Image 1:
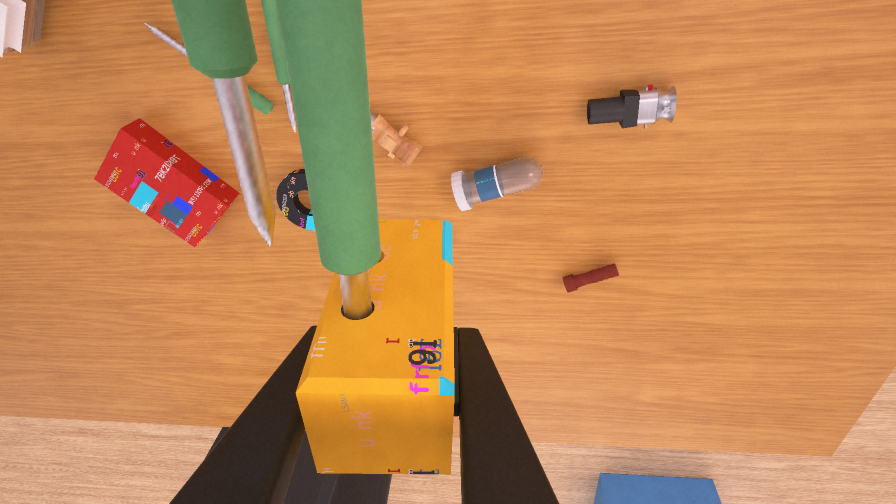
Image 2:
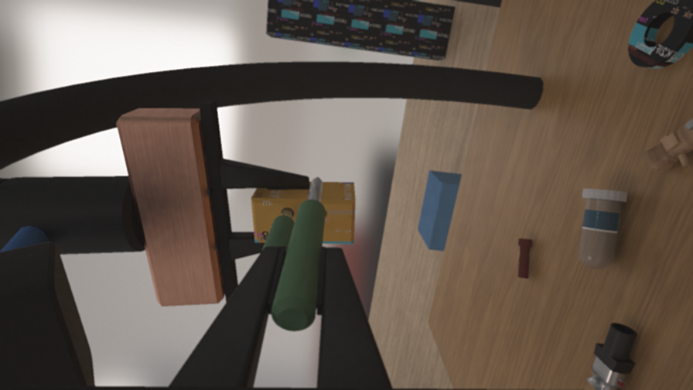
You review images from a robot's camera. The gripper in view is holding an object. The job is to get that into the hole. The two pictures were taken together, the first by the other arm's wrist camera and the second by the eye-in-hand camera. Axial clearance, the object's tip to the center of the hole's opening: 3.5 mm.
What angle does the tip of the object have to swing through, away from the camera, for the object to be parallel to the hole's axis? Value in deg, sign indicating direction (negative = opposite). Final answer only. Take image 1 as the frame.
0

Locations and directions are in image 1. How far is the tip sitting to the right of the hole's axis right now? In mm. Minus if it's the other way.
-22.0

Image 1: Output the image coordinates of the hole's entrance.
(369, 256)

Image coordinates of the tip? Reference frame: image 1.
(270, 245)

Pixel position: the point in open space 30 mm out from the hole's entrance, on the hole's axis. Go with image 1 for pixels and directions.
(358, 136)

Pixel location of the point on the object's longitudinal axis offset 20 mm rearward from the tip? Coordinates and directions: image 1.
(250, 166)

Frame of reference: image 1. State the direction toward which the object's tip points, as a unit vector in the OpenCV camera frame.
[-0.02, 0.81, 0.59]

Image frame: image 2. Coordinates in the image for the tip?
(318, 177)

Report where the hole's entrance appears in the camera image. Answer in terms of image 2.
(320, 213)

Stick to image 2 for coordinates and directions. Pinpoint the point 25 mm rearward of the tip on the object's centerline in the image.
(314, 196)

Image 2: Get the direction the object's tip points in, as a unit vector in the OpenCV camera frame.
[-0.01, -0.40, 0.92]

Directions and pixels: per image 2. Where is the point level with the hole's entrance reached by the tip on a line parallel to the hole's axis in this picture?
(318, 175)

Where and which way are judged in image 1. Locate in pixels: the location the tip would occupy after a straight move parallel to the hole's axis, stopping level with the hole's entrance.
(273, 257)

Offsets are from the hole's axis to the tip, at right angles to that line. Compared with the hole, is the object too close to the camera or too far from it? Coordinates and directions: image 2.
Too close

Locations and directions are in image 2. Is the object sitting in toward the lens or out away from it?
in
